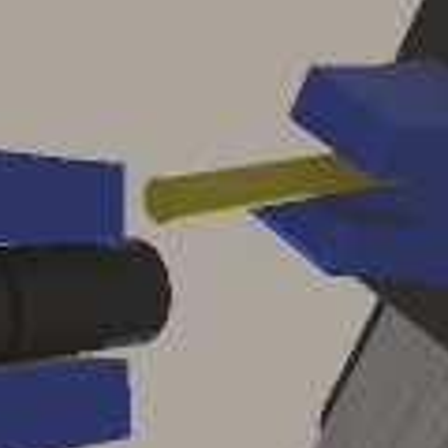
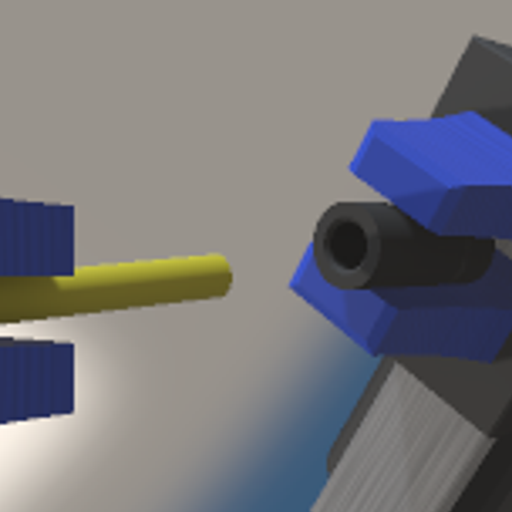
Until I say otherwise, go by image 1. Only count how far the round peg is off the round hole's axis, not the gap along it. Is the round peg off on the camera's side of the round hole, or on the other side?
the other side
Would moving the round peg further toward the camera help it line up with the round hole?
Yes
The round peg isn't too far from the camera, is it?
Yes, it is.
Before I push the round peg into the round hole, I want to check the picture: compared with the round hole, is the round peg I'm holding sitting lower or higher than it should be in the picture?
higher
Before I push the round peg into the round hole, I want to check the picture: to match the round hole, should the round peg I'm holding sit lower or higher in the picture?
lower
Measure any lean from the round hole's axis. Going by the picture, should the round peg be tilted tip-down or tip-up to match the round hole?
tip-up
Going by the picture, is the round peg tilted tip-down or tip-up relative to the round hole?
tip-down
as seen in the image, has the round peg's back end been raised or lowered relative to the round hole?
it's been raised.
